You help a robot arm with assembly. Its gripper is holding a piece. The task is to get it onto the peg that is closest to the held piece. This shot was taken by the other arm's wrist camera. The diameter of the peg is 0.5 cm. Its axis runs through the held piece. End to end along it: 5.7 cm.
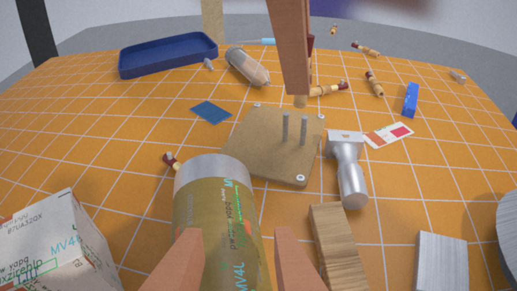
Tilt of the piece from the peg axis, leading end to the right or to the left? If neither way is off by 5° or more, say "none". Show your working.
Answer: Leading end at (299, 105)
50 mm back along its center line: (307, 44)
If it were straight, that would be at (303, 43)
The difference has a component of 3.9 px to the right
At about 1.46 px/mm, that's 3.9 / 1.46 = 2.7 mm
Its rear end leans asin(2.7 / 50) = 3° that way, so its leading end points to the left
Final answer: none

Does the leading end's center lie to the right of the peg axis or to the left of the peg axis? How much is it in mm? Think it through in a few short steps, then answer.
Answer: Leading end at (299, 105), peg at (304, 117)
Gap along the axis ≈ 11.5 mm
Pushed straight on, it lands at (298, 117)
Its miss has a component of 6.0 px to the left
Scale that way ≈ 1.25 px/mm
Offset = 6.0 / 1.25 = 4.8 mm
Final answer: 4.8 mm left
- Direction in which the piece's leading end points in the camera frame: [-0.04, 0.76, 0.65]
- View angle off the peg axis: 57°
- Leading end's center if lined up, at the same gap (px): (305, 104)
